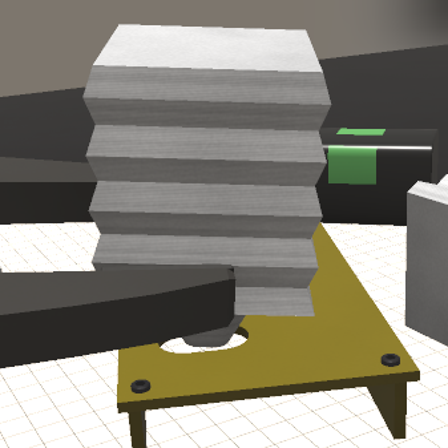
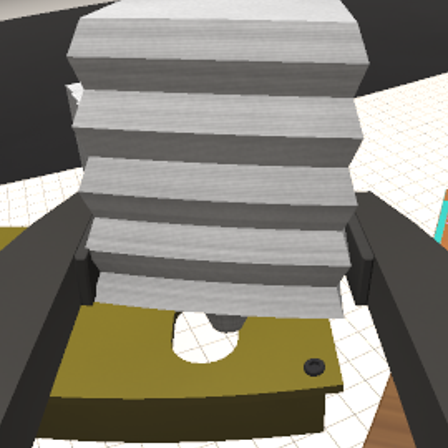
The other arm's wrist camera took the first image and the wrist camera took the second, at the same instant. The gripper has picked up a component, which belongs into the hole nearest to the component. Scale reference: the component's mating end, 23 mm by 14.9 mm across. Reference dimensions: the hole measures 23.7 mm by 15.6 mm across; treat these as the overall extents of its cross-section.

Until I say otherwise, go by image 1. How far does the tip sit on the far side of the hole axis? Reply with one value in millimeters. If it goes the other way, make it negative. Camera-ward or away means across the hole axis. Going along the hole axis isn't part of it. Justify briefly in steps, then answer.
Image 1: tip at x=206, y=339, hole at x=203, y=337
Image 2: tip at x=228, y=317, hole at x=204, y=327
Let g be the gap along the axis, d the offset away from image 1's camera, and s the offset to the right in image 1
s ≈ 0.7 mm
In image 1 it looks -0.5 mm out along the axis: 0.9 g + 0.43 d = -0.5
In image 2 it looks 5.7 mm across the axis (right is positive): -0.98 d + 0.18 s = 5.7
Solving: g = 2.2 mm, d = -5.7 mm
Final answer: -5.7
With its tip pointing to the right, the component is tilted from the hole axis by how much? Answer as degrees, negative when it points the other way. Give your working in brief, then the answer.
Tip at x=206, y=339
50 mm back along its center line: x=209, y=149
If it were straight, that would be at x=191, y=144
The difference has a component of 17.2 px to the right
At about 4.38 px/mm, that's 17.2 / 4.38 = 3.9 mm
Its tail end leans asin(3.9 / 50) = 4° that way, so its tip points to the left
Final answer: -4
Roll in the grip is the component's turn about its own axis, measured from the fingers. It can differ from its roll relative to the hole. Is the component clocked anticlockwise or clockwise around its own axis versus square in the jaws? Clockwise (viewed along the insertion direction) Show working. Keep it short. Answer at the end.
Across its tip, its midline runs from x=183, y=339 to x=229, y=340
Square in the fingers, that would run from x=183, y=340 to x=228, y=338
So it's rolled about 6° clockwise
Final answer: clockwise
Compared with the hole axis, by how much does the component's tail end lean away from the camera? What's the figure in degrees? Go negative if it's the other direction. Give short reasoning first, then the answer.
If it were straight, the component would be seen about 64° from end-on
It's seen about 59° from end-on
Its tail end leans 64 - 59 = 5° nearer to the camera, so its tip points further from the camera
Final answer: -5
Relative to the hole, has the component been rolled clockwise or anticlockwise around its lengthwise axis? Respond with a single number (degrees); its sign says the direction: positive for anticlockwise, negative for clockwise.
-6
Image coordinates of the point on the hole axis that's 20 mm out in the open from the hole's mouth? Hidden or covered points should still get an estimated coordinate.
x=197, y=266
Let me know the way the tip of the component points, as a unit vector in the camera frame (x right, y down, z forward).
[-0.03, 0.90, 0.44]
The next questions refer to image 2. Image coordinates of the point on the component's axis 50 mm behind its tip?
x=228, y=118
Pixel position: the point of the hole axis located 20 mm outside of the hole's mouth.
x=194, y=262
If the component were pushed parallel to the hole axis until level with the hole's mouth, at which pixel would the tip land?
x=229, y=324
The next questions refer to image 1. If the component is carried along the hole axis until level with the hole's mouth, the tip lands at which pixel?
x=207, y=347
